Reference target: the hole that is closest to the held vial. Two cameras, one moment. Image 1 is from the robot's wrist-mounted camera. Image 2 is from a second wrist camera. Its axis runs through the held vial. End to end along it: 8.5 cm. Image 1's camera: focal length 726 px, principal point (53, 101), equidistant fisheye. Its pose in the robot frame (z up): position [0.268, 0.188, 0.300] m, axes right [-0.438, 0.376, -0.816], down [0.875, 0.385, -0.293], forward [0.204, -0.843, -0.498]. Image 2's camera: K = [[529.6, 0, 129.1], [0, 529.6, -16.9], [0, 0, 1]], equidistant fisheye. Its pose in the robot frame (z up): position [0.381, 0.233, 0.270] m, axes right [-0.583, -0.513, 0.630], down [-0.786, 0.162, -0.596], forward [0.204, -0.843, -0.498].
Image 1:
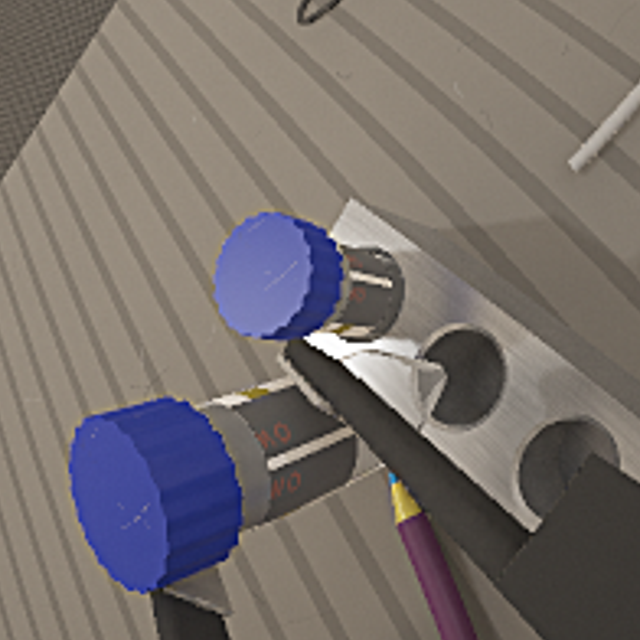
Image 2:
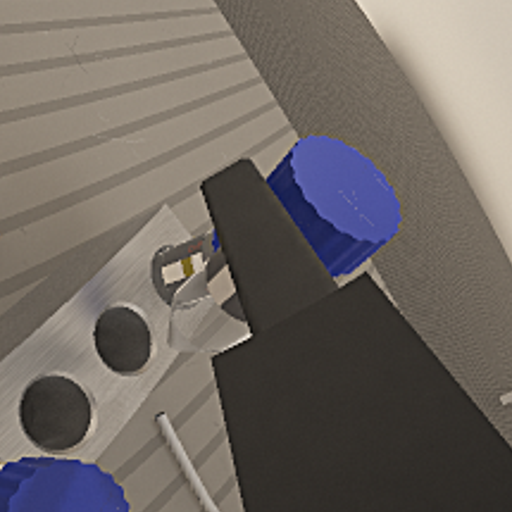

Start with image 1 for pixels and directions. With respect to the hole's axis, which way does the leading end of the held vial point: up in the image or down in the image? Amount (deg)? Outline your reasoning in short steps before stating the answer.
Leading end at (435, 376)
50 mm back along its center line: (278, 447)
If it were straight, that would be at (312, 372)
The difference has a component of 78.8 px down in the image
At about 5.5 px/mm, that's 78.8 / 5.5 = 14.3 mm
Its tail end leans asin(14.3 / 50) = 17° that way, so its leading end points up in the image
Final answer: Up, 17°
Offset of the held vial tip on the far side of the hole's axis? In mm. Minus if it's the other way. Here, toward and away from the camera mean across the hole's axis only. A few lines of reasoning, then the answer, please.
Image 1: leading end at (435, 376), hole at (457, 377)
Image 2: leading end at (175, 342), hole at (126, 338)
Let g be the gap along the axis, d the offset away from image 1's camera, and s the offset downward in image 1
s ≈ -0.3 mm
In image 1 it looks 5.1 mm out along the axis: 0.41 g + 0.91 d = 5.1
In image 2 it looks 14.5 mm out along the axis: 0.65 g + 0.3 d - 0.7 s = 14.5
Solving: g = 24.5 mm, d = -5.4 mm
Final answer: -5.4
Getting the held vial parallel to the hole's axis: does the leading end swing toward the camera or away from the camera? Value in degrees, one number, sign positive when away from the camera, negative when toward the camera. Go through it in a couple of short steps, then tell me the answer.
Leading end at (435, 376)
50 mm back along its center line: (278, 447)
If it were straight, that would be at (312, 372)
The difference has a component of 34.6 px away from the camera
At about 4.45 px/mm, that's 34.6 / 4.45 = 7.8 mm
Its tail end leans asin(7.8 / 50) = 9° that way, so its leading end points toward the camera
Final answer: 9
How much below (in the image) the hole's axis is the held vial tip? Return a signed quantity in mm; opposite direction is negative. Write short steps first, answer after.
Leading end at (435, 376), hole at (457, 377)
Gap along the axis ≈ 24.7 mm
Pushed straight in, it lands at (476, 376)
Its miss has a component of 1.1 px up in the image
Scale that way ≈ 3.89 px/mm
Offset = 1.1 / 3.89 = 0.3 mm
Final answer: -0.3
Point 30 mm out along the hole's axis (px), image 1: (404, 377)
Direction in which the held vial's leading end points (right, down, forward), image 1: [0.90, -0.02, 0.44]
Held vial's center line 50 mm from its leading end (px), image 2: (263, 268)
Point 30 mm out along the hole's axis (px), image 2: (187, 323)
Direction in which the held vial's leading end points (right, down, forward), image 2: [-0.38, 0.81, 0.44]
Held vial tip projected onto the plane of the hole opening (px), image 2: (126, 353)
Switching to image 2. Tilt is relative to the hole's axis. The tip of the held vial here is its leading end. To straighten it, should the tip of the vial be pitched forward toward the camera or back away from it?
The tip should be pitched forward toward the camera.
